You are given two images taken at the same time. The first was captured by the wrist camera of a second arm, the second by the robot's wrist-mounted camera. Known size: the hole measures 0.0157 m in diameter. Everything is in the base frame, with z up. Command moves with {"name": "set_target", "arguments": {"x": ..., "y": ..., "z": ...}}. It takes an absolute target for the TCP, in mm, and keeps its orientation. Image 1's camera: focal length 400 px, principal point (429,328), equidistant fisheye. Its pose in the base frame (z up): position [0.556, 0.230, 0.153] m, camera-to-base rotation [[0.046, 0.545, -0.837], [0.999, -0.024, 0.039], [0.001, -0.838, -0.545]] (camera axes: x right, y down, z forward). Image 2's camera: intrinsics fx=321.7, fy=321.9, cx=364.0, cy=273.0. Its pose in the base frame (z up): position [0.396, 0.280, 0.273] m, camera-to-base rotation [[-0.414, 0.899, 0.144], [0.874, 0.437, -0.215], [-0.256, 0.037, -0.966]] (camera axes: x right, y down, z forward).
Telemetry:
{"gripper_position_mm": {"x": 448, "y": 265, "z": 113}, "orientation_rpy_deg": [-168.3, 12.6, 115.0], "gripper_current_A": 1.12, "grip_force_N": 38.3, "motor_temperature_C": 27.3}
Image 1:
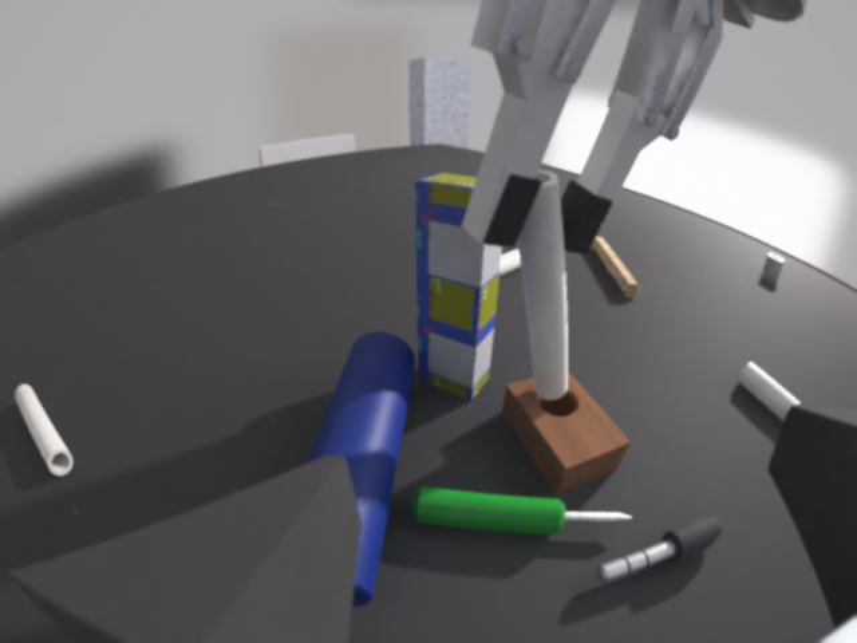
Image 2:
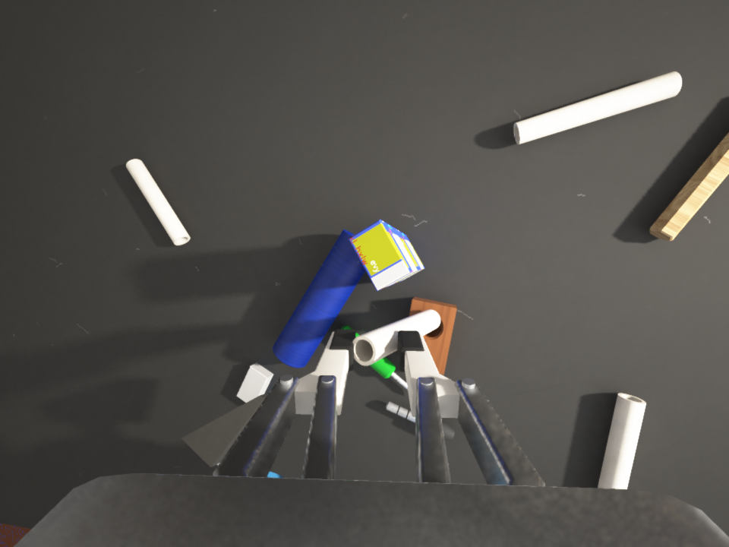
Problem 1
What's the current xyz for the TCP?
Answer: {"x": 448, "y": 265, "z": 113}

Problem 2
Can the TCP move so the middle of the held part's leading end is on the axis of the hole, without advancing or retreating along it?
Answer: {"name": "set_target", "arguments": {"x": 453, "y": 267, "z": 113}}
